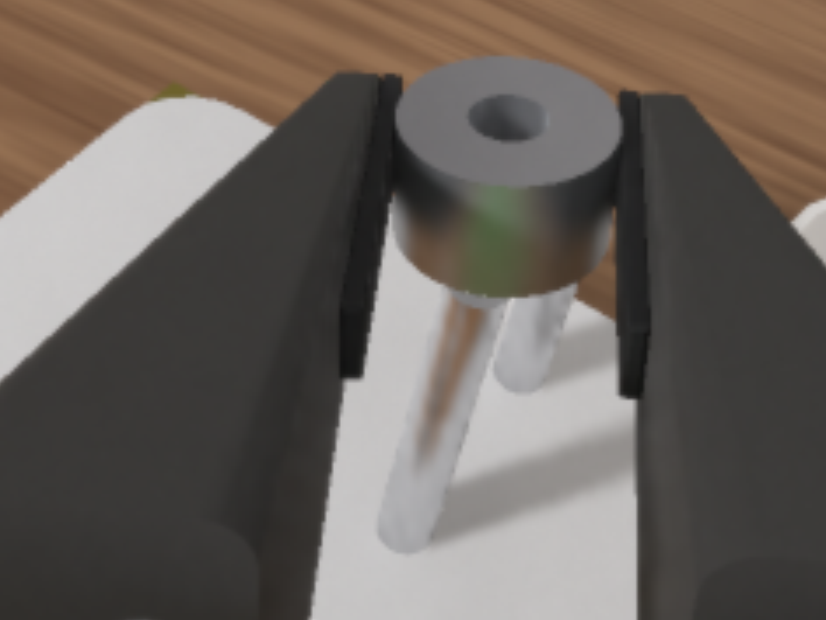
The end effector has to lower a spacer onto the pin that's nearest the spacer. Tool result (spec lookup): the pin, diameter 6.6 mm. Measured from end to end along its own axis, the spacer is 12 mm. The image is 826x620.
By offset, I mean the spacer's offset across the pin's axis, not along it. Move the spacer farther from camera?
Yes
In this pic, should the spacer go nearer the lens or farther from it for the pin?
Farther
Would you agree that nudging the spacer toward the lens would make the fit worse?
Yes
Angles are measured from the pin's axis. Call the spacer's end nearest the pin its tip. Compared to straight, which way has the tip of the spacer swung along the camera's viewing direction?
Toward the camera
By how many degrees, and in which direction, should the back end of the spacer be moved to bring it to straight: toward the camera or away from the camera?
5.7°, toward the camera
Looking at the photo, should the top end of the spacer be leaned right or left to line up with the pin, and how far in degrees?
Right, 10.3°
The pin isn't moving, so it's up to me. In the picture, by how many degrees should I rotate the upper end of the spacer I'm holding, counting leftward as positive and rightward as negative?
-10.3°
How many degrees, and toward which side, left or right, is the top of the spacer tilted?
10.3 degrees, left
